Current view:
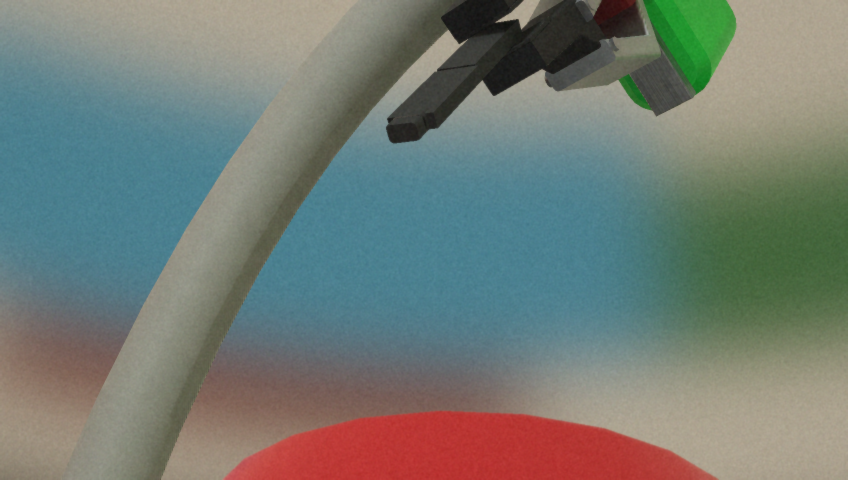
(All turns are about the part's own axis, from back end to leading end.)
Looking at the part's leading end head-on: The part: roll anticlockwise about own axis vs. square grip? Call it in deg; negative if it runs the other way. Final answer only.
-21

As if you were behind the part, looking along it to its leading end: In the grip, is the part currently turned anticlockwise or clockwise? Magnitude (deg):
21° anticlockwise

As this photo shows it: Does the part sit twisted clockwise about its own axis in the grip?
yes

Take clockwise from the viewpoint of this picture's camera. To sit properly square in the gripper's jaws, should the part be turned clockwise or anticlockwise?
anticlockwise
